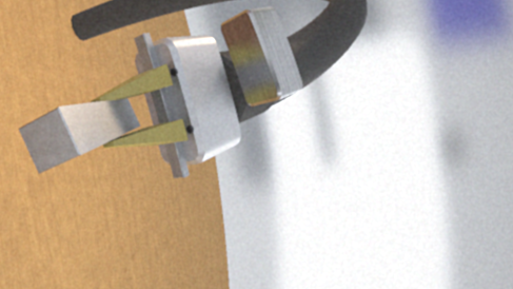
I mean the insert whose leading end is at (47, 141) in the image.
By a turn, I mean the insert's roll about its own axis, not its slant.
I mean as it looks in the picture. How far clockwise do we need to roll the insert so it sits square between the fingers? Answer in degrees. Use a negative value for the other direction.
+9
